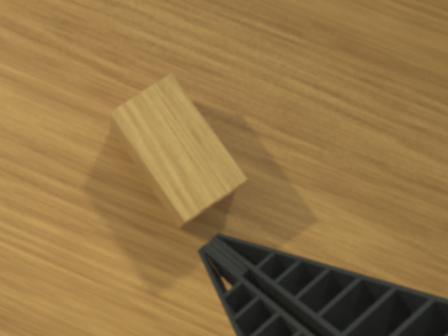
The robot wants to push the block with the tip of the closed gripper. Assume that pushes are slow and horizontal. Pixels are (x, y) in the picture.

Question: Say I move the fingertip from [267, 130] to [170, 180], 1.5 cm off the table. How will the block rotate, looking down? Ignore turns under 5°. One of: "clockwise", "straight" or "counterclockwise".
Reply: clockwise
